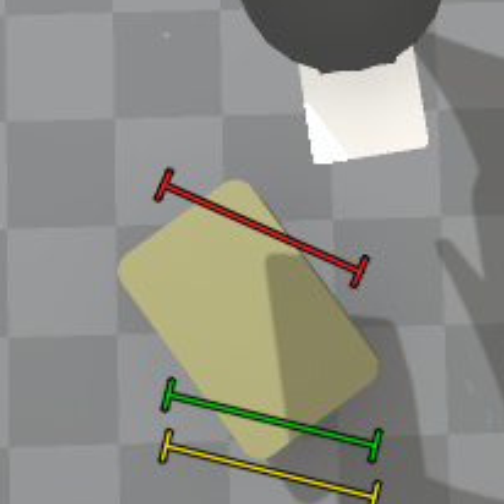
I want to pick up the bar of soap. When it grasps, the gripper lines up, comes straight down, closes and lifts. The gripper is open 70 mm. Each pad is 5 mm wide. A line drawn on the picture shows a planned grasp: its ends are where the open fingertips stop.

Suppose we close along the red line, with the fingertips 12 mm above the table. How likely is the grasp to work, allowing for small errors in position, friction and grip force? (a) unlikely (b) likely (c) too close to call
a
